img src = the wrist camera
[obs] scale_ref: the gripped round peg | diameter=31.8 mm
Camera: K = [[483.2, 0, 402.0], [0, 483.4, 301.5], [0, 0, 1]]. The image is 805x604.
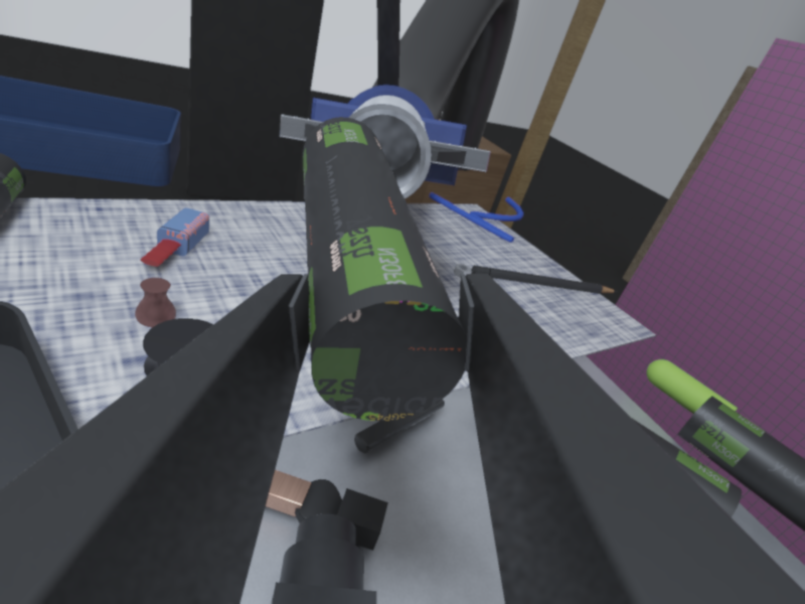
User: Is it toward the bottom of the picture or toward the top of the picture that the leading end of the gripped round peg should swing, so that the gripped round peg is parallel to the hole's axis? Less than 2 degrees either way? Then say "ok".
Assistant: down
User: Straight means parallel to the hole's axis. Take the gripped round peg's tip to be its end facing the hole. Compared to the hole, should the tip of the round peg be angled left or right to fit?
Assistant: Right.
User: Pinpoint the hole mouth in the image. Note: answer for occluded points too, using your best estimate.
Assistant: (382, 155)
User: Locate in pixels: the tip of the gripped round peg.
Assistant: (342, 157)
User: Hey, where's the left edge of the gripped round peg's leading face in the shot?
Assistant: (303, 159)
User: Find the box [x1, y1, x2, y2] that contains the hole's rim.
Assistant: [344, 114, 420, 193]
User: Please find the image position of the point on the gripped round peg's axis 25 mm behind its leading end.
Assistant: (348, 180)
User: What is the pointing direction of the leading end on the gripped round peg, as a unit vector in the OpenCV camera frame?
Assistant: [-0.18, -0.57, 0.80]
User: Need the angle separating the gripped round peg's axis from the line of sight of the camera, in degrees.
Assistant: 19.0
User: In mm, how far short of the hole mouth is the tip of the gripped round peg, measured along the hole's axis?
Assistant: Hard to tell when looking along the axis: roughly 3 to 25 mm. A look from the side would settle it.
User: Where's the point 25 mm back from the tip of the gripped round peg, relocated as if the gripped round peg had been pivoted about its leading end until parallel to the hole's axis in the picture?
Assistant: (335, 169)
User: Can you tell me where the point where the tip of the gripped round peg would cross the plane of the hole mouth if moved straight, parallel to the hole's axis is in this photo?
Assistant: (344, 155)
